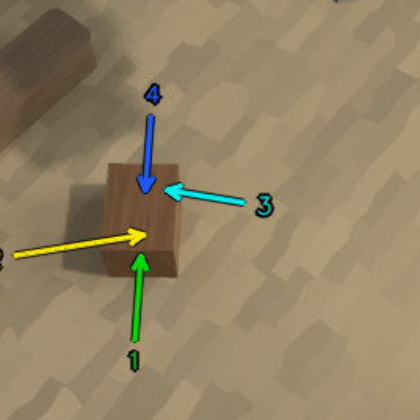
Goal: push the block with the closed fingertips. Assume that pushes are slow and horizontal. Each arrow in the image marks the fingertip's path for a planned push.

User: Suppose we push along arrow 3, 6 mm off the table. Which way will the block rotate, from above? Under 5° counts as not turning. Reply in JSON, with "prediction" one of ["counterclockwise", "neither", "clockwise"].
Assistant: {"prediction": "counterclockwise"}
